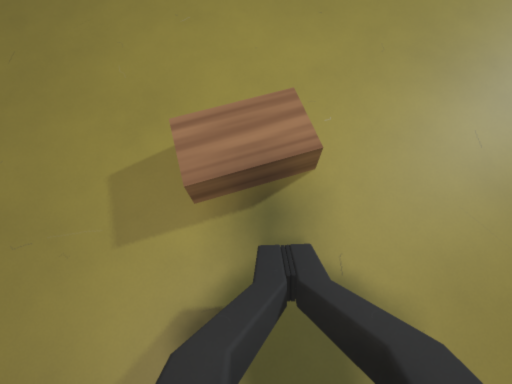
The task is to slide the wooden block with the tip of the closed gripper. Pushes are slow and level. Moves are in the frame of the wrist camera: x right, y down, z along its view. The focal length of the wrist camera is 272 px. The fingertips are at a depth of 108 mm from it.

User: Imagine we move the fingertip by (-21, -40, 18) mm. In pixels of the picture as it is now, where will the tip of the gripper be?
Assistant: (234, 160)

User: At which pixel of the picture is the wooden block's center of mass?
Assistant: (244, 144)

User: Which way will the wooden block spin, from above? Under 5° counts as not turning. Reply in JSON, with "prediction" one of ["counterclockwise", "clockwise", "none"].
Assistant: {"prediction": "clockwise"}
